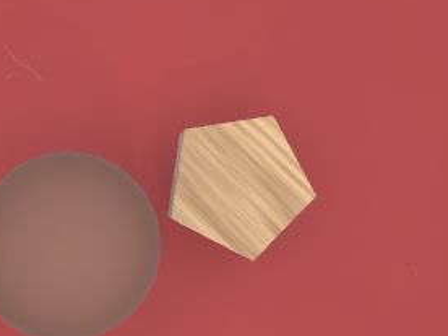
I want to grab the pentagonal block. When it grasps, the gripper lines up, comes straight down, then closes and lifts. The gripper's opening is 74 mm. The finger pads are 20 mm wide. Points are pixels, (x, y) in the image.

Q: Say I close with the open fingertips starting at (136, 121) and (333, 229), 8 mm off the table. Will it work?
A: Yes
